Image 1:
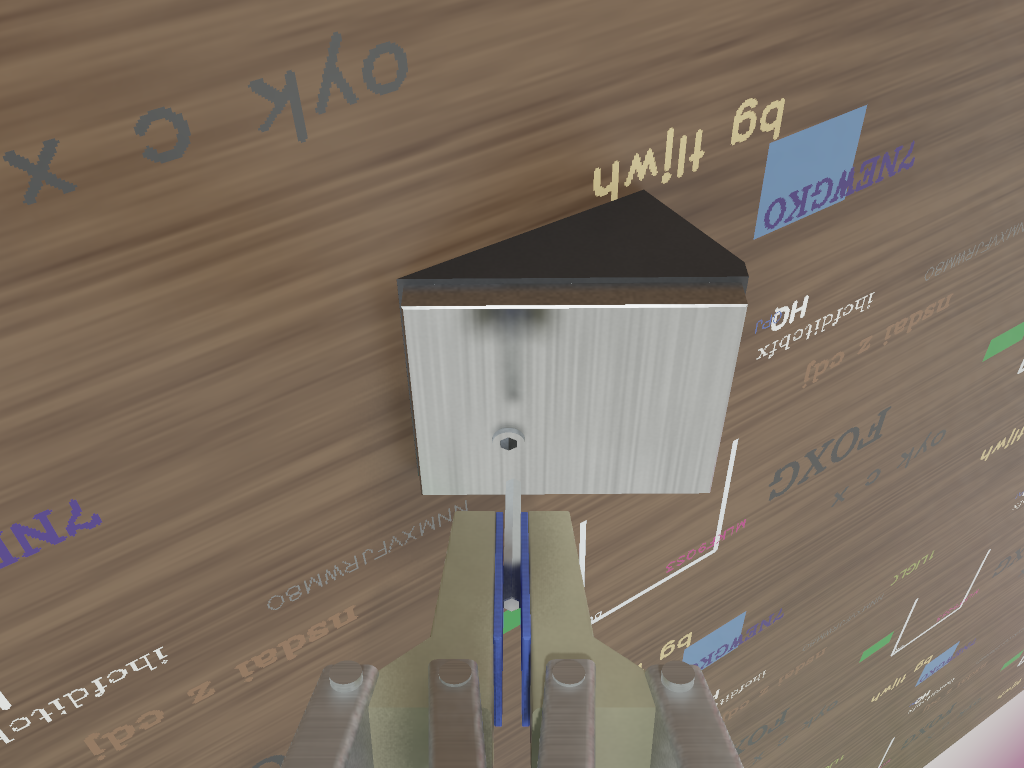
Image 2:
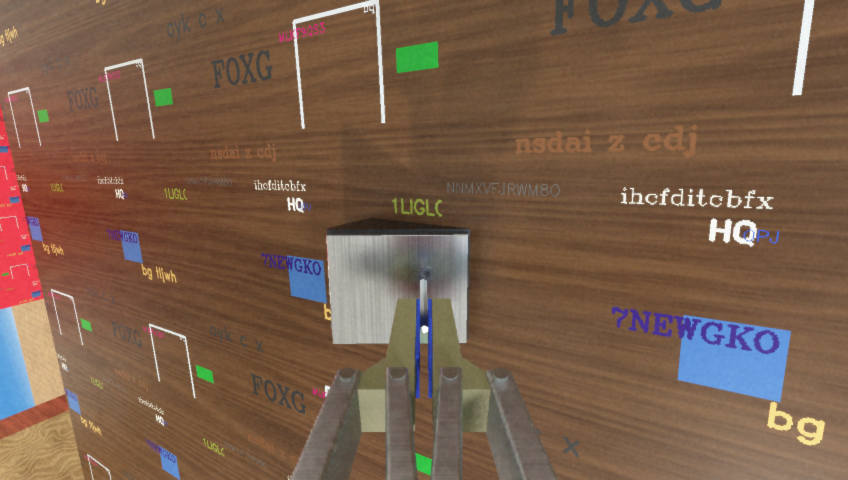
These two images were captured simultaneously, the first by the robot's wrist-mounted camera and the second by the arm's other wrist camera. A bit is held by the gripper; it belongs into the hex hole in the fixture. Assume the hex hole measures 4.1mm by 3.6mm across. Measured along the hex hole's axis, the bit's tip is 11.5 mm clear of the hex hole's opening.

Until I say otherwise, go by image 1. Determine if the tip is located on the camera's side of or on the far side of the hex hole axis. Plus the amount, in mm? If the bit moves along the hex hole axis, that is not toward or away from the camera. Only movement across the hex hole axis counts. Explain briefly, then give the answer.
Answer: Image 1: tip at x=513, y=484, hex hole at x=508, y=443
Image 2: tip at x=423, y=282, hex hole at x=425, y=274
Let g be the gap along the axis, d the offset away from image 1's camera, and s the offset to the right in image 1
s ≈ 1.0 mm
In image 1 it looks 8.3 mm out along the axis: 0.72 g + 0.69 d = 8.3
In image 2 it looks 3.5 mm out along the axis: 0.3 g - 0.95 d = 3.5
Solving: g = 11.6 mm, d = 0.0 mm
Answer: 0.0 mm
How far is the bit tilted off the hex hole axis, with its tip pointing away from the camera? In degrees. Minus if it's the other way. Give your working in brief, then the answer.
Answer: Tip at x=513, y=484
30 mm back along its center line: x=511, y=586
If it were straight, that would be at x=514, y=609
The difference has a component of 19.8 px towards the camera
At about 3.24 px/mm, that's 19.8 / 3.24 = 6.1 mm
Its tail end leans asin(6.1 / 30) = 12° that way, so its tip points away from the camera
Answer: 12
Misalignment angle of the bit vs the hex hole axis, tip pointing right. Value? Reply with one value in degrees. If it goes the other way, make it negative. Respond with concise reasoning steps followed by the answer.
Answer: Tip at x=513, y=484
30 mm back along its center line: x=511, y=586
If it were straight, that would be at x=514, y=609
The difference has a component of 2.1 px left
At about 5.55 px/mm, that's 2.1 / 5.55 = 0.4 mm
Its tail end leans asin(0.4 / 30) = 1° that way, so its tip points right
Answer: 1
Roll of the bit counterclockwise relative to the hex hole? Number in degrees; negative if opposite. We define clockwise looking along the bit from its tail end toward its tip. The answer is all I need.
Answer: 0
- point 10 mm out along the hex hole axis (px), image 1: x=508, y=479
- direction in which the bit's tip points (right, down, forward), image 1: [0.01, -0.52, 0.86]
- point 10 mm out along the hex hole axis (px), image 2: x=425, y=281
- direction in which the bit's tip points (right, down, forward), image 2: [-0.01, -0.42, 0.91]
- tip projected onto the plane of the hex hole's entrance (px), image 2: x=423, y=274
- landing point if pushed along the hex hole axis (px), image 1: x=513, y=443
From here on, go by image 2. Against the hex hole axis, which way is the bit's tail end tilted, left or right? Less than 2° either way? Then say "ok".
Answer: ok
